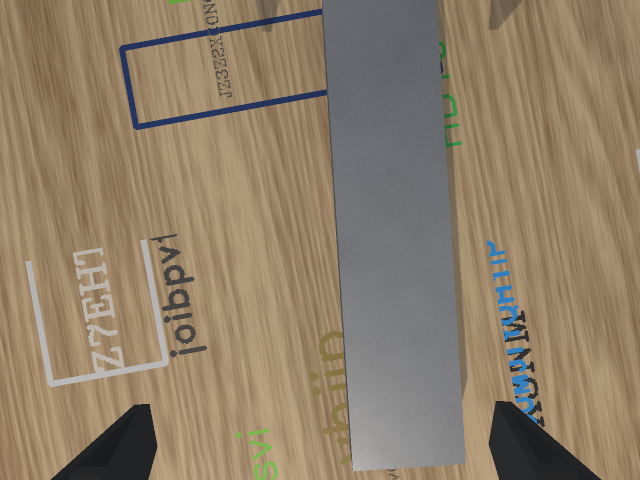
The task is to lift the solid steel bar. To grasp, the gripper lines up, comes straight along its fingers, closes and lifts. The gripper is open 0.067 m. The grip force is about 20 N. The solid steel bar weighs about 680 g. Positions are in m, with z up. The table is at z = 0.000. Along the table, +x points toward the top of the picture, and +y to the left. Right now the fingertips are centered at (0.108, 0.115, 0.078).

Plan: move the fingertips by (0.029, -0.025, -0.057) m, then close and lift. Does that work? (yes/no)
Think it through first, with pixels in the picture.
Open fingertips: (294, 264) and (514, 263)
Their height above the table: 0.020 m
Way in: clear.
Between the pads: nothing. They close 0.001 m short of it.
Answer: no

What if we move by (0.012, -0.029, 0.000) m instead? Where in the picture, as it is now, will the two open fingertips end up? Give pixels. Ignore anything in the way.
(299, 365) and (637, 362)

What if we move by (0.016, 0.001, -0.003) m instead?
(155, 342) and (483, 339)
